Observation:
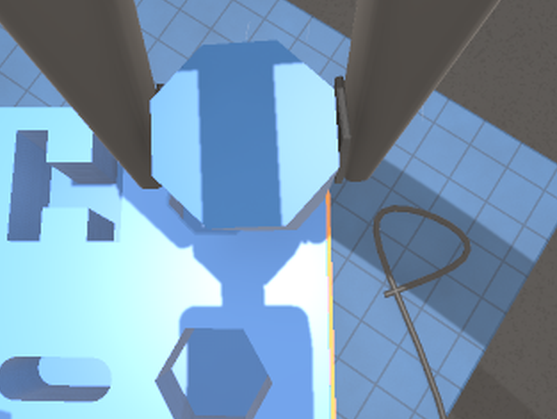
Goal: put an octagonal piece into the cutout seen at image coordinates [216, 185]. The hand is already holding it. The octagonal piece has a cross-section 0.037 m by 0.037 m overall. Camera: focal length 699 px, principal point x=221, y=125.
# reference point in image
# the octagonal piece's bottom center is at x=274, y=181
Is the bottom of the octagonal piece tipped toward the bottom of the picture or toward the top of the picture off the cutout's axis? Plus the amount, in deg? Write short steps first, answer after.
Bottom at x=274, y=181
50 mm back along its center line: x=267, y=170
If it were straight, that would be at x=278, y=154
The difference has a component of 15.3 px toward the bottom of the picture
At about 3.11 px/mm, that's 15.3 / 3.11 = 4.9 mm
Its top leans asin(4.9 / 50) = 6° that way, so its bottom points toward the top of the picture
Answer: 6° up

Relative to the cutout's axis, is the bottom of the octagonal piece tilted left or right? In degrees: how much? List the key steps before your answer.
Bottom at x=274, y=181
50 mm back along its center line: x=267, y=170
If it were straight, that would be at x=278, y=154
The difference has a component of 11.3 px left
At about 3.17 px/mm, that's 11.3 / 3.17 = 3.6 mm
Its top leans asin(3.6 / 50) = 4° that way, so its bottom points right
Answer: 4° right

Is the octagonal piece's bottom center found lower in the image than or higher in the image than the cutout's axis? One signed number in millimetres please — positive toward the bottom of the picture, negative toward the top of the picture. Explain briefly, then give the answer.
Bottom at x=274, y=181, cutout at x=216, y=185
Gap along the axis ≈ 9.8 mm
Pushed straight in, it lands at x=274, y=186
Its miss has a component of 1.2 px toward the bottom of the picture
Scale that way ≈ 2.48 px/mm
Offset = 1.2 / 2.48 = 0.5 mm
Answer: 0.5

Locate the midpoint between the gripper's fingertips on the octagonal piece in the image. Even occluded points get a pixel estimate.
x=252, y=157

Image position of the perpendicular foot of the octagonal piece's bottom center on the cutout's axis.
x=214, y=181
